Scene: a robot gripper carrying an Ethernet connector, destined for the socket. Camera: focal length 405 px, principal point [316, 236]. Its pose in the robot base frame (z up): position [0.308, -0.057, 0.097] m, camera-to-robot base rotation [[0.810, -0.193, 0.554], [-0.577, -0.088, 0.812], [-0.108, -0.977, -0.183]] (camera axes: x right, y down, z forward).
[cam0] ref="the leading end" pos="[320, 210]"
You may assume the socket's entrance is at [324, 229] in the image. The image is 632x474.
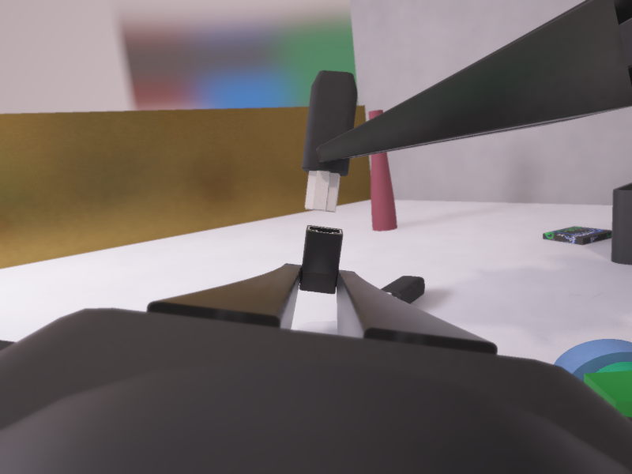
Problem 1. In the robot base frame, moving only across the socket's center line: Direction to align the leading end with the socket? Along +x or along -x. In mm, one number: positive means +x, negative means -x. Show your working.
Move right ≈ 2.6 mm, along [0.77, -0.59, -0.23]
Move to the far side ≈ -0.1 mm, along [0.61, 0.79, 0.00]
x: 2.6 × 0.77 + -0.1 × 0.61 = 1.9 mm
Answer: 1.9

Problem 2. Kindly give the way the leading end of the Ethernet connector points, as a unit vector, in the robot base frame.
[-0.27, 0.00, -0.96]

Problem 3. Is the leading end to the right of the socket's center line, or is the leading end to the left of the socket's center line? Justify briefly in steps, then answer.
Leading end at [320, 210], socket at [324, 229]
Gap along the axis ≈ 7.4 mm
Pushed straight in, it lands at [318, 229]
Its miss has a component of 6.6 px left
Scale that way ≈ 2.51 px/mm
Offset = 6.6 / 2.51 = 2.6 mm
Answer: Left

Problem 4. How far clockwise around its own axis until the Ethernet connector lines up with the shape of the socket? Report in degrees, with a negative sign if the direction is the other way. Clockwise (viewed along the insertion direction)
-7

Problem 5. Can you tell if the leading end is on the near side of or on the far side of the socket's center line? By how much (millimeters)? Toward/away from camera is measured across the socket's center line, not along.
Unclear from this view: probably between 5.0 mm to the near side and 5.0 mm to the far side. A closer look or another angle would help.

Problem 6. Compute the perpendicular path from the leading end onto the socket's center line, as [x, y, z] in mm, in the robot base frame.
[2.0, -1.6, -0.6]

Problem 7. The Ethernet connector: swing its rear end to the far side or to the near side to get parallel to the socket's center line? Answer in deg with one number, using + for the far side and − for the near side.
-10

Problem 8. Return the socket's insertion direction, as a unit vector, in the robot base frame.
[-0.18, 0.14, -0.97]
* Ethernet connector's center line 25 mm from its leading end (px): [328, 147]
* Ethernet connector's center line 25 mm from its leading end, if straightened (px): [328, 146]
